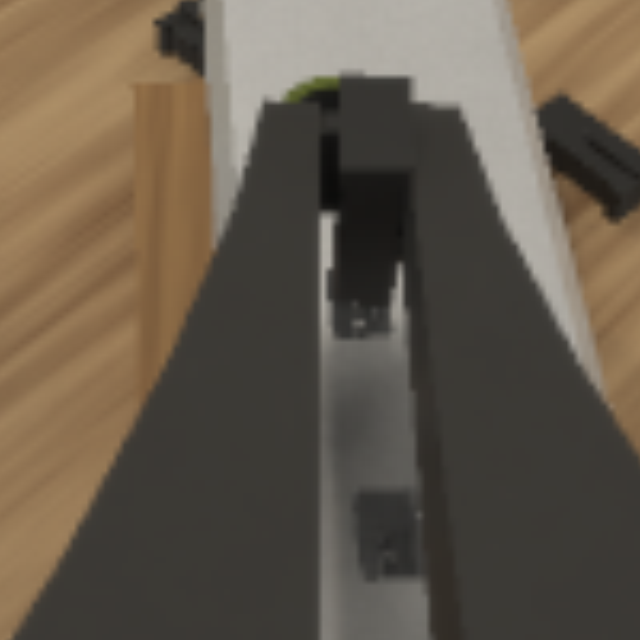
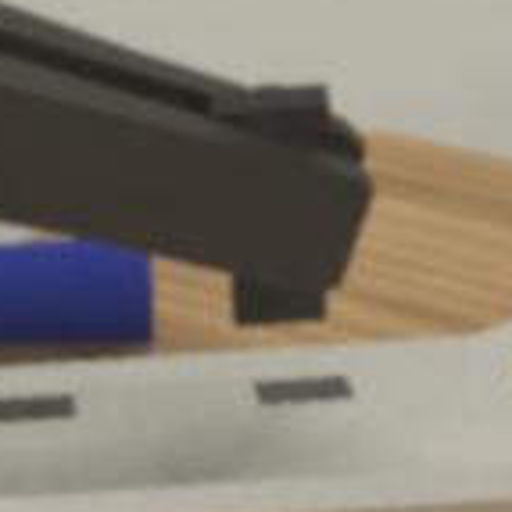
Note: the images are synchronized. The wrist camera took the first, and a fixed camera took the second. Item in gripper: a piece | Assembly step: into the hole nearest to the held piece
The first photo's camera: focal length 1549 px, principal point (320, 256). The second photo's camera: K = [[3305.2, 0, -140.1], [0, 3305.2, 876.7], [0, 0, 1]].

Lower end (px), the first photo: (362, 270)
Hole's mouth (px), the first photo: (358, 301)
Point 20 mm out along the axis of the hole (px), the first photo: (369, 123)
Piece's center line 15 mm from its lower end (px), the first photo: (374, 138)
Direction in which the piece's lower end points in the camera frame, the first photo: [-0.03, 0.60, 0.80]
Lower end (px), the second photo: (279, 315)
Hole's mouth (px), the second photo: (303, 390)
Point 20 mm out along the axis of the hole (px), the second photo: (305, 134)
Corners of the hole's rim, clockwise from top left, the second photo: (251, 381), (346, 375), (356, 398), (260, 405)
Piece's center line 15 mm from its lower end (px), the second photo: (270, 121)
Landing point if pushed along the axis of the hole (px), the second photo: (279, 391)
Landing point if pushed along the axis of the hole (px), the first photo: (359, 319)
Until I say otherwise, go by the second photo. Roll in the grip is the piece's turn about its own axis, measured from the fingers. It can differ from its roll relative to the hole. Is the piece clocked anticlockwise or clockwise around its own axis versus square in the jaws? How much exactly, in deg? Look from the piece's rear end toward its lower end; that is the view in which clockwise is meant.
0 degrees
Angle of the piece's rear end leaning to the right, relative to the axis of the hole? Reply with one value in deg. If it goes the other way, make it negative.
-3
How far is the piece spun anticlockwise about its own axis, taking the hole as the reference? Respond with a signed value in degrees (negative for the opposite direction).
-6
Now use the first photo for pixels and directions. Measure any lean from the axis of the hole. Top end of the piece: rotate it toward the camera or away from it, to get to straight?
Away
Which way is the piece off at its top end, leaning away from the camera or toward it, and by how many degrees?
Toward the camera, 3°
